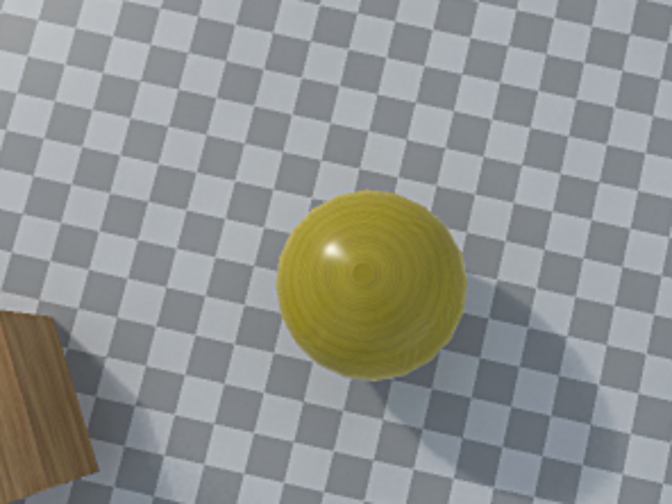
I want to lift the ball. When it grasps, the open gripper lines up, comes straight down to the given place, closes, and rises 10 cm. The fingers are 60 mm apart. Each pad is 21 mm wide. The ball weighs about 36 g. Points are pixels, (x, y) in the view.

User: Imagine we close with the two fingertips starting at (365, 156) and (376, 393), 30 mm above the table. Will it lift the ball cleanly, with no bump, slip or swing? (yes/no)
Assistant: yes
